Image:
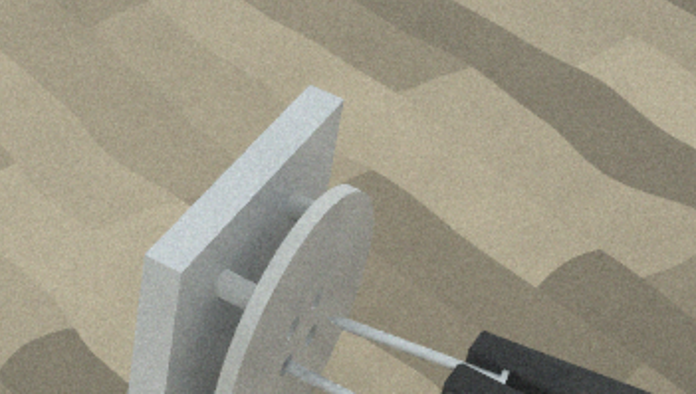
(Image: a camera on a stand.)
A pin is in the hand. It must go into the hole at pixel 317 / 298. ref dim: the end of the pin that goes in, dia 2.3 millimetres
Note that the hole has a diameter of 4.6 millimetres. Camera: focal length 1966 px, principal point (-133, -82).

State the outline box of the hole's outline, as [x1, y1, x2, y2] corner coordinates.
[311, 287, 323, 310]
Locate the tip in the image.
(327, 317)
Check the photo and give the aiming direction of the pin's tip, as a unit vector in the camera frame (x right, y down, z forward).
[-0.87, -0.28, 0.41]
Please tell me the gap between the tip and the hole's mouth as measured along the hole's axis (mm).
2.1
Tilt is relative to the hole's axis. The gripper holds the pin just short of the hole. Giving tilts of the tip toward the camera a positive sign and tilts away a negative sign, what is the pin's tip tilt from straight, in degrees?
+6.0°
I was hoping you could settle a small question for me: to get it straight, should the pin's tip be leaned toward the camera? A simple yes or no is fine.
No
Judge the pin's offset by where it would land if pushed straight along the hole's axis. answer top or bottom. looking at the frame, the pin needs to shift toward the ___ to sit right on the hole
top
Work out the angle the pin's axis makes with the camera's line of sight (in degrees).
81.9
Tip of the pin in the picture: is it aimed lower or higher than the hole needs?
lower
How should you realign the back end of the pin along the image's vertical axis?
Tilt it down
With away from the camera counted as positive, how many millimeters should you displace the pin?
-3.2 mm
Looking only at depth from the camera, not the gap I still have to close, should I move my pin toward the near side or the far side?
Toward the near side.
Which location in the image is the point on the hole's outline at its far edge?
(320, 300)
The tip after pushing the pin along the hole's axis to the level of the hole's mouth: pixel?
(316, 312)
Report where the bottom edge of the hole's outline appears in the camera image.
(312, 309)
